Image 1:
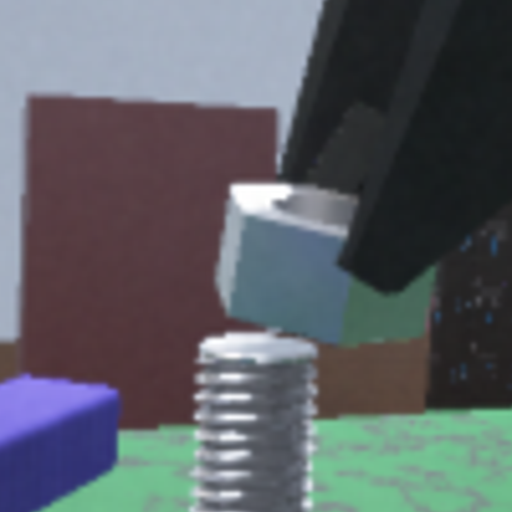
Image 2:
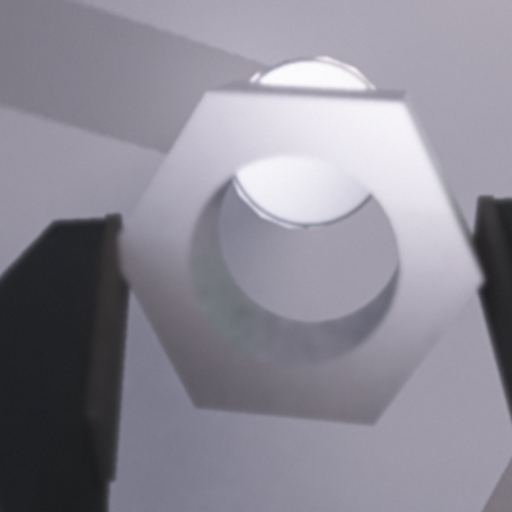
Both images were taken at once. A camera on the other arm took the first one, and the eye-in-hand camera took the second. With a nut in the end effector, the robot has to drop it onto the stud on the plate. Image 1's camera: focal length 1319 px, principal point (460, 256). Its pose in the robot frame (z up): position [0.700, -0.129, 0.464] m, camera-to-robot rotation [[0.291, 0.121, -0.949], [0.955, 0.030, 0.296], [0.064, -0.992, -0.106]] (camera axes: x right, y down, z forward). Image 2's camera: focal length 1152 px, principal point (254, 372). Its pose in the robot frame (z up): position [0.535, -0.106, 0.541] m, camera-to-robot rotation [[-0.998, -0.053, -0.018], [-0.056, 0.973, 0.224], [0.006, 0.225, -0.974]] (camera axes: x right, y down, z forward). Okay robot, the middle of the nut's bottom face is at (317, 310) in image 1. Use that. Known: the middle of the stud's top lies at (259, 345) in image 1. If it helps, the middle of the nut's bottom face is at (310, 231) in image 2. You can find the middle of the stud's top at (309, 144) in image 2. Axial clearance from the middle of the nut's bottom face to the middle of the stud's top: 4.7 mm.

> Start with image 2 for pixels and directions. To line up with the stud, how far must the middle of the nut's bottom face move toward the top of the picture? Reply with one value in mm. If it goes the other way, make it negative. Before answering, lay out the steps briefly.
Leading end at (310, 231), stud at (309, 144)
Gap along the axis ≈ 4.7 mm
Pushed straight on, it lands at (307, 226)
Its miss has a component of 82.1 px toward the bottom of the picture
Scale that way ≈ 10.86 px/mm
Offset = 82.1 / 10.86 = 7.6 mm
Answer: 7.6
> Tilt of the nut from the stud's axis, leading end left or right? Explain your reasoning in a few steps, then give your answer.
Leading end at (310, 231)
10 mm back along its center line: (298, 255)
If it were straight, that would be at (317, 244)
The difference has a component of 18.8 px left
At about 12.26 px/mm, that's 18.8 / 12.26 = 1.5 mm
Its rear end leans asin(1.5 / 10) = 9° that way, so its leading end points right
Answer: right
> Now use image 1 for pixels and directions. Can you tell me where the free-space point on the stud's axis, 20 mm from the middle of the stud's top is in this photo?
(266, 193)
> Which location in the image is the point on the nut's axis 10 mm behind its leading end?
(330, 238)
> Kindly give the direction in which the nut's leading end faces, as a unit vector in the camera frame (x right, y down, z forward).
[-0.20, 0.96, 0.22]
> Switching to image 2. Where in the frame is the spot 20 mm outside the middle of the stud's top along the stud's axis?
(323, 152)
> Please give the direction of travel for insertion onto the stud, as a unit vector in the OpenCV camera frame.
[-0.01, -0.23, 0.97]
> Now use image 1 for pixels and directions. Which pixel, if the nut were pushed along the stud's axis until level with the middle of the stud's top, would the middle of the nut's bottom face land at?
(315, 345)
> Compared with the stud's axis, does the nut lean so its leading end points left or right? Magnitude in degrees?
left, 7 deg
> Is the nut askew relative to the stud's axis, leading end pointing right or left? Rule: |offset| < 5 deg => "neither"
left
